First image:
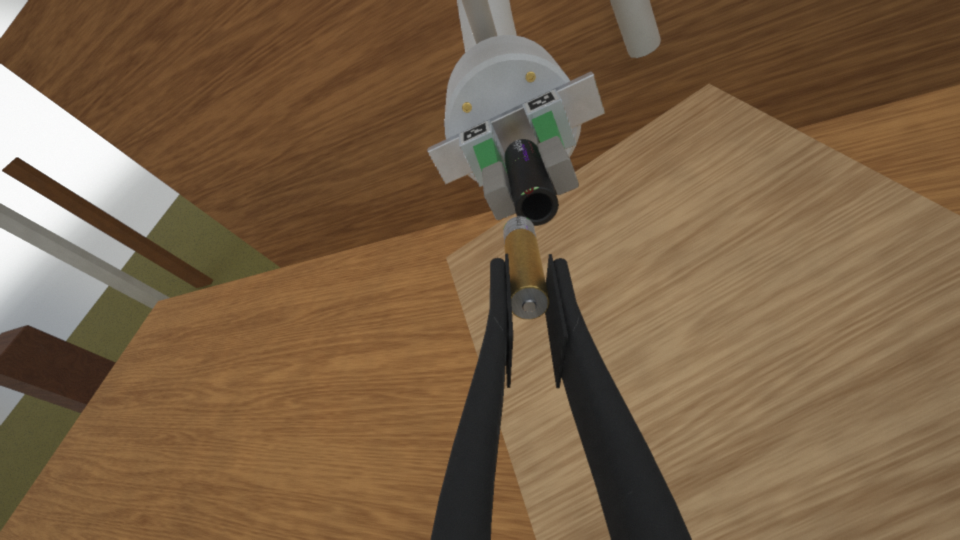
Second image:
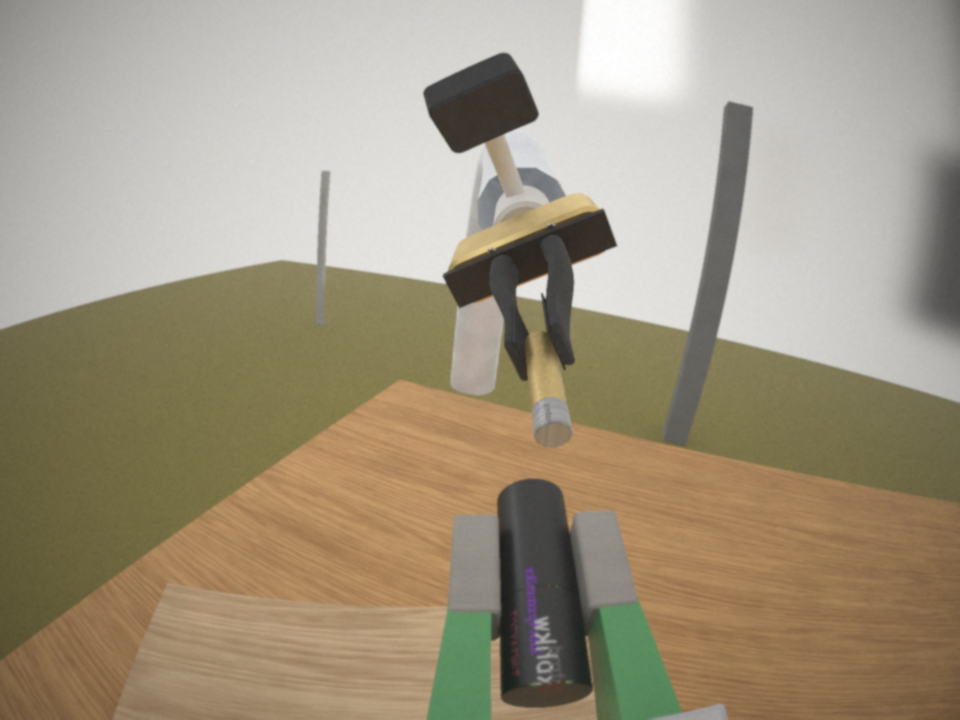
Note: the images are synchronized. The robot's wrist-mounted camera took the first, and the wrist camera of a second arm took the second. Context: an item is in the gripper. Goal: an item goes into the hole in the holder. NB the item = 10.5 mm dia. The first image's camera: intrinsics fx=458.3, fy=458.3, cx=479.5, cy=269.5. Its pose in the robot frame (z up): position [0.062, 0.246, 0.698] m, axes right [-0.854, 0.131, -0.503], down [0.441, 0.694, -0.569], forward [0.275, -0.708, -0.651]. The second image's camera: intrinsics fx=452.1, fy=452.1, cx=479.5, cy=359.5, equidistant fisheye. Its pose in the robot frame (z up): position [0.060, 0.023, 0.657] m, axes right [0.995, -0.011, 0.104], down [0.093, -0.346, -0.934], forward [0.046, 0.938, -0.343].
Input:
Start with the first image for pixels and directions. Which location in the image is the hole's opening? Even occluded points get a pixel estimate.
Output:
(537, 207)
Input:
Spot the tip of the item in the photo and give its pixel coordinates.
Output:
(518, 230)
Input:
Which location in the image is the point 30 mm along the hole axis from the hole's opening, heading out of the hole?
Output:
(550, 252)
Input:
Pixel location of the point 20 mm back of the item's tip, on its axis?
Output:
(522, 258)
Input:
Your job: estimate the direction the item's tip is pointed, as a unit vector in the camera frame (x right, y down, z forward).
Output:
[0.01, -0.50, 0.87]
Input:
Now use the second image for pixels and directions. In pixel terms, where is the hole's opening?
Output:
(530, 500)
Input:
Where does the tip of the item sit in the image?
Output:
(553, 435)
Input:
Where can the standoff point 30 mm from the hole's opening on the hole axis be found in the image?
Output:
(522, 425)
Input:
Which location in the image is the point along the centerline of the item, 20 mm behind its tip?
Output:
(546, 388)
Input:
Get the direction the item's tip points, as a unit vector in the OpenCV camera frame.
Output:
[-0.01, 0.60, -0.80]
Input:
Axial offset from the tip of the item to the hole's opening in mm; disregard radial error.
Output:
19 mm
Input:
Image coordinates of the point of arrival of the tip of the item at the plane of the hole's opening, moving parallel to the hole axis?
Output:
(562, 485)
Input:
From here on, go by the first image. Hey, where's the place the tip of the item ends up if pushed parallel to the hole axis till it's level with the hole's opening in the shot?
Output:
(513, 204)
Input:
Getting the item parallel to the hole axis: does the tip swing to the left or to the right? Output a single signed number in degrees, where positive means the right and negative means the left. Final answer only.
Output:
-1
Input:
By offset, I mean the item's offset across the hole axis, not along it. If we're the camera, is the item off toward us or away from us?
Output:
toward us
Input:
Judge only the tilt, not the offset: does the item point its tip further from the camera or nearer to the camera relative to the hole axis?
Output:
Further
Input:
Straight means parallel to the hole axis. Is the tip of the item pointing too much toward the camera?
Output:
No
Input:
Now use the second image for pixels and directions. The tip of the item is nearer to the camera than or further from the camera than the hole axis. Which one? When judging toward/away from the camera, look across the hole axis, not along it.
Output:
Nearer
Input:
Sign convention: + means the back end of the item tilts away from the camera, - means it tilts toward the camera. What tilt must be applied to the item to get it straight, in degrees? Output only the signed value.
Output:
+7
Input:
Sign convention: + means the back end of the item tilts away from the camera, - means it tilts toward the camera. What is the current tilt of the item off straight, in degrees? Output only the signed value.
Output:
-7
